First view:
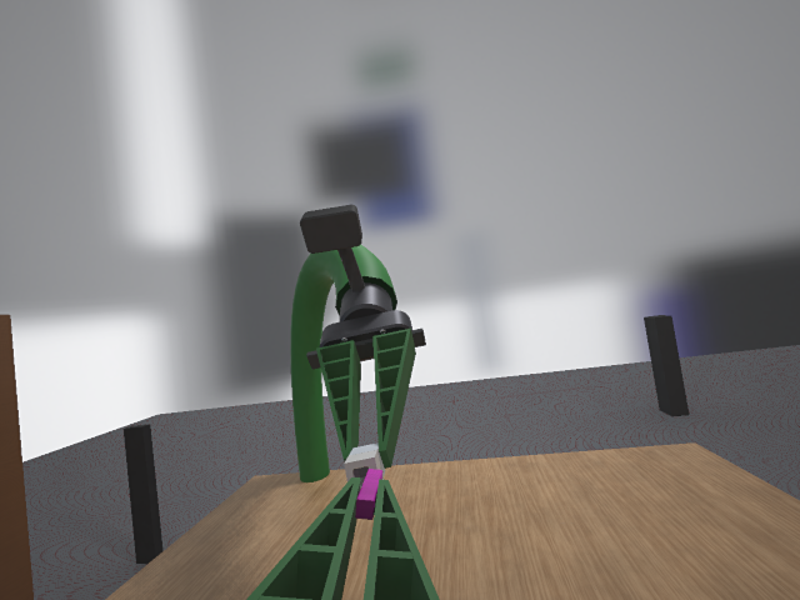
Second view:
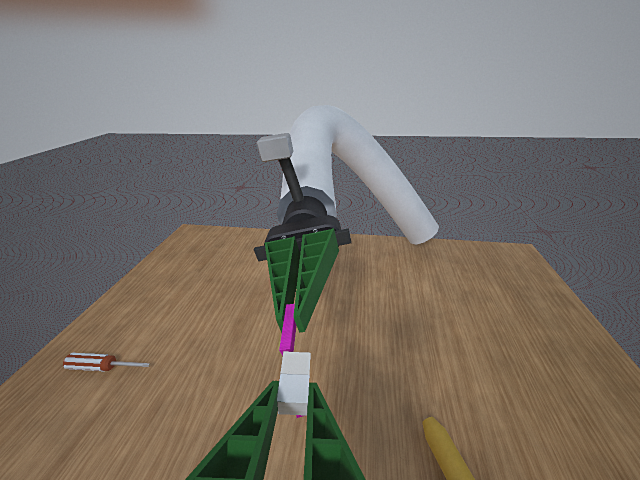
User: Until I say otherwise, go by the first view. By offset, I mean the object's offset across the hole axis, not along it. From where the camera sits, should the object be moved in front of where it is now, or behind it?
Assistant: behind
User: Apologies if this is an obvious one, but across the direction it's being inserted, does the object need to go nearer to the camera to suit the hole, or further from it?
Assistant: further
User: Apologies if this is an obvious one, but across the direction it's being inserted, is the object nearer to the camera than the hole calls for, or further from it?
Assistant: nearer
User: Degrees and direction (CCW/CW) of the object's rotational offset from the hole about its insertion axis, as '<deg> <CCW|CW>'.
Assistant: 16 CW
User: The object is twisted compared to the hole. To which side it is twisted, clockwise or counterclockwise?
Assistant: Clockwise
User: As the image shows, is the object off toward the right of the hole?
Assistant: Yes
